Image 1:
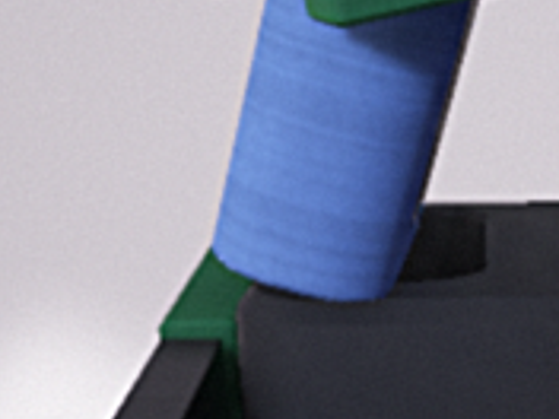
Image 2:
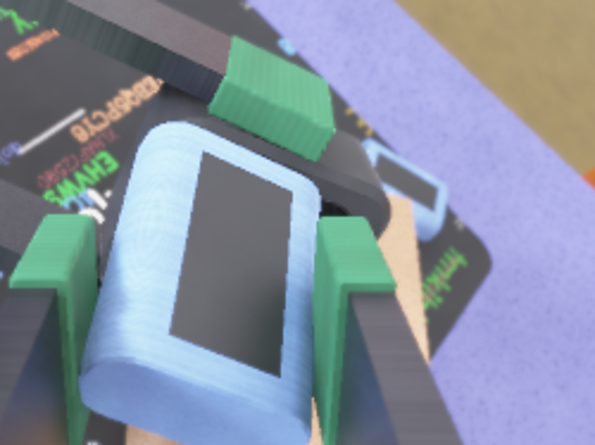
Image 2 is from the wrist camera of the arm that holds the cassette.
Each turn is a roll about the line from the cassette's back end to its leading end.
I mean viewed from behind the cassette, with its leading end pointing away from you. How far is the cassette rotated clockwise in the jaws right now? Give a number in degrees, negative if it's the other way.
27

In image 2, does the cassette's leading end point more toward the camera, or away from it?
away

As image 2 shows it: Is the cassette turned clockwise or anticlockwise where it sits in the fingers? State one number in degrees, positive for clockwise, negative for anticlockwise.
27
